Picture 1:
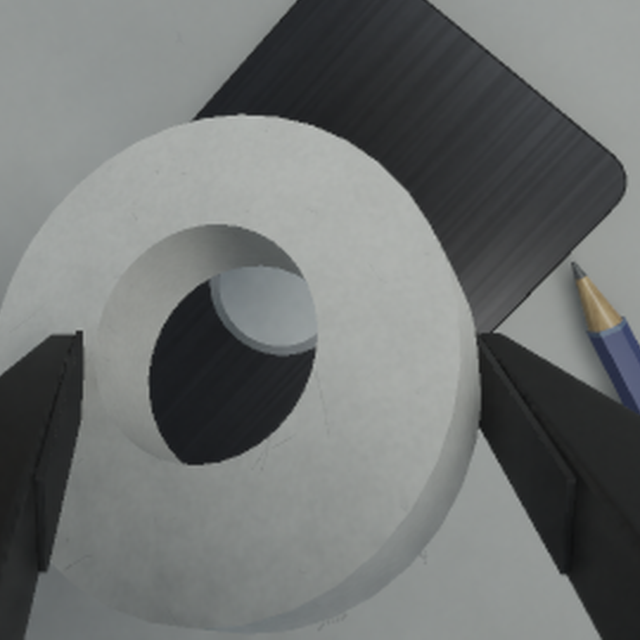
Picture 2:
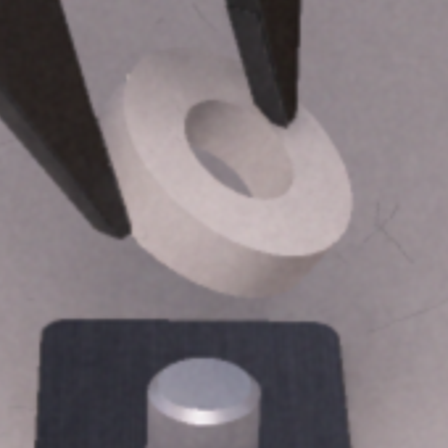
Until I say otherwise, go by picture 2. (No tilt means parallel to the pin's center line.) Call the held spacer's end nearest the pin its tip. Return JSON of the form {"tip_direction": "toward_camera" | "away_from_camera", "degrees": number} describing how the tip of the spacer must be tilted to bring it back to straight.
{"tip_direction": "toward_camera", "degrees": 13}
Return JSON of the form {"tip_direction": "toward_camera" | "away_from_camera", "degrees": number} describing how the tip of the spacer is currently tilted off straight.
{"tip_direction": "away_from_camera", "degrees": 13}
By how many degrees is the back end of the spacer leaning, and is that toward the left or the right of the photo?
29°, toward the right.
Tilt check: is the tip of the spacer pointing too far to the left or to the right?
left
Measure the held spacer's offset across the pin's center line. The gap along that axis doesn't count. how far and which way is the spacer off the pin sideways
1.5 mm left
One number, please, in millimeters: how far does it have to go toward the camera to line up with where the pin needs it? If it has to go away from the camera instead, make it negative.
-1.2 mm
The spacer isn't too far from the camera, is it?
No, it isn't.
